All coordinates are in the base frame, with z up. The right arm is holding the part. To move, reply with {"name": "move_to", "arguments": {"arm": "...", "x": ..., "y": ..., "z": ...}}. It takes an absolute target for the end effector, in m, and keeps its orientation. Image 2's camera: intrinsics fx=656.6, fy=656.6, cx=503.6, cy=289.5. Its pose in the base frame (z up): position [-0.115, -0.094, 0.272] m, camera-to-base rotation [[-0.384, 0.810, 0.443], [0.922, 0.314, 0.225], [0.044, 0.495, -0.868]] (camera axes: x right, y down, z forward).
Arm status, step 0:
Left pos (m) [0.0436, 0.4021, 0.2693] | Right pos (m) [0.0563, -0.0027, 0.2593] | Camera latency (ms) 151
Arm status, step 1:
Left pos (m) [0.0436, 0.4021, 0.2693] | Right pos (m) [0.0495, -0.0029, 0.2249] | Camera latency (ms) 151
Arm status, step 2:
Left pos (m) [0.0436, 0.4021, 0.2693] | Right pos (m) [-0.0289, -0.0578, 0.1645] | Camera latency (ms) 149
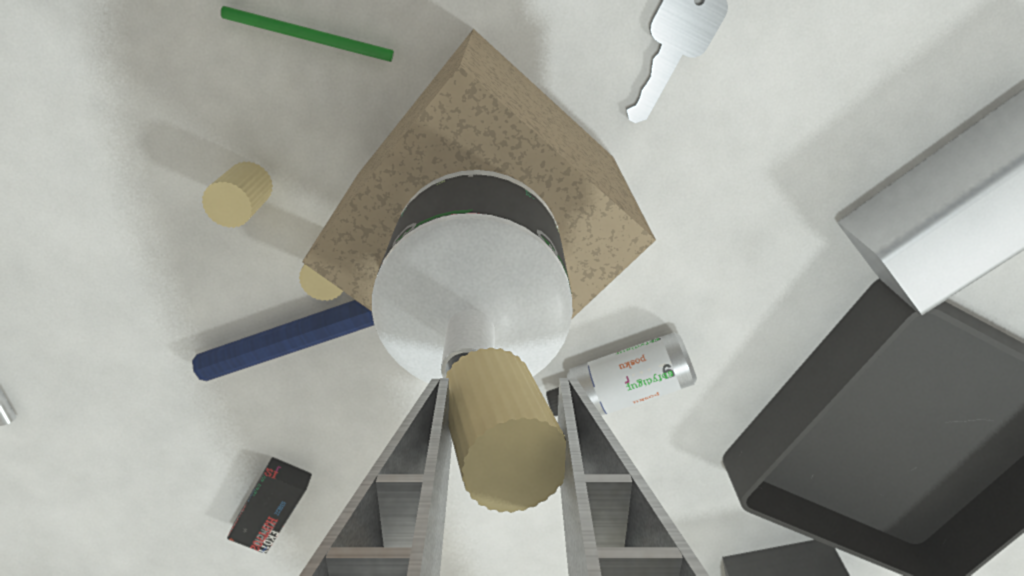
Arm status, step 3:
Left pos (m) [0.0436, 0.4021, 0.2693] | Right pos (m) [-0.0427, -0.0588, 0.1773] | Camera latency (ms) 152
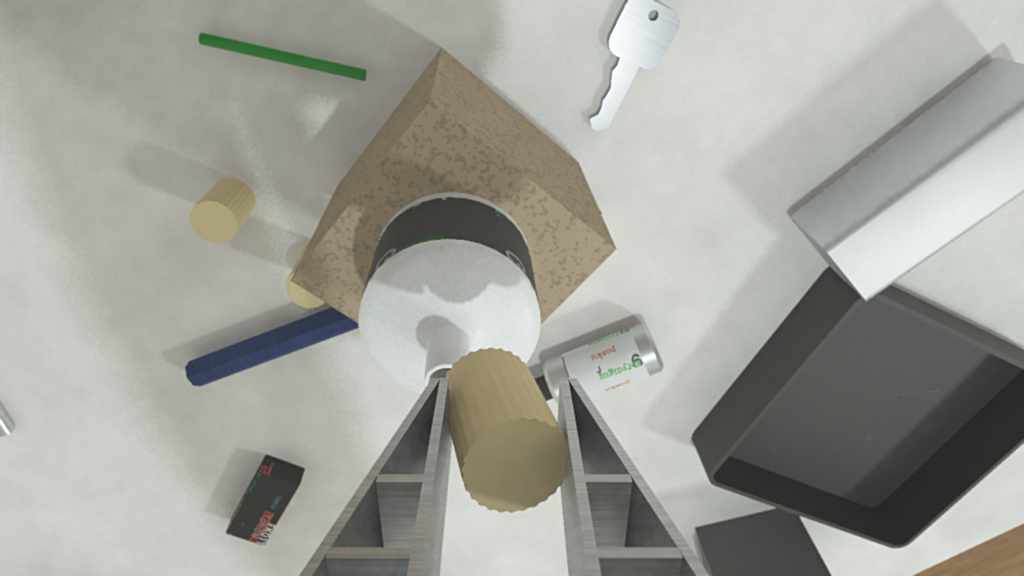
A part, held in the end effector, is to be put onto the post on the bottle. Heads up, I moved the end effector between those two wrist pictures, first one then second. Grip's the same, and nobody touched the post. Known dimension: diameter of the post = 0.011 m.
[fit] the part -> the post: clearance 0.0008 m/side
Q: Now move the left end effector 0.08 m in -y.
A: {"name": "move_to", "arguments": {"arm": "left", "x": 0.0436, "y": 0.3221, "z": 0.2693}}
